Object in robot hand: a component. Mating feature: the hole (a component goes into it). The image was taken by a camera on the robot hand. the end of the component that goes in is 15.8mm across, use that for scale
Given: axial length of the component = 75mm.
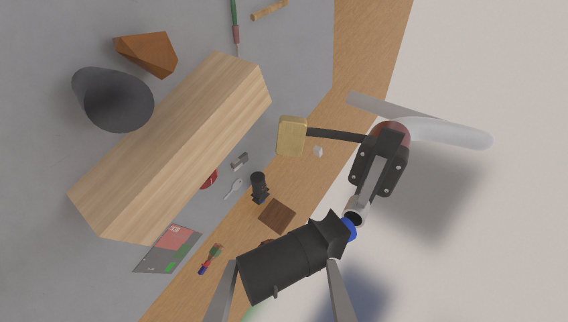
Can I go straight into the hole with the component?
Not yet. Tilt the component's tail end 30.6 deg right and 6.6 deg to the near side, pivoting on its tip. Shift the component 27 mm to the far side. Then slide it straight in.
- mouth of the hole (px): (352, 218)
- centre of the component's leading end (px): (348, 227)
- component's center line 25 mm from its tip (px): (318, 243)
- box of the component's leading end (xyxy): [341, 217, 356, 238]
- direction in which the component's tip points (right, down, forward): [0.88, -0.27, 0.40]
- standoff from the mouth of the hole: 39 mm
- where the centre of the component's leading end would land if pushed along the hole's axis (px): (362, 196)
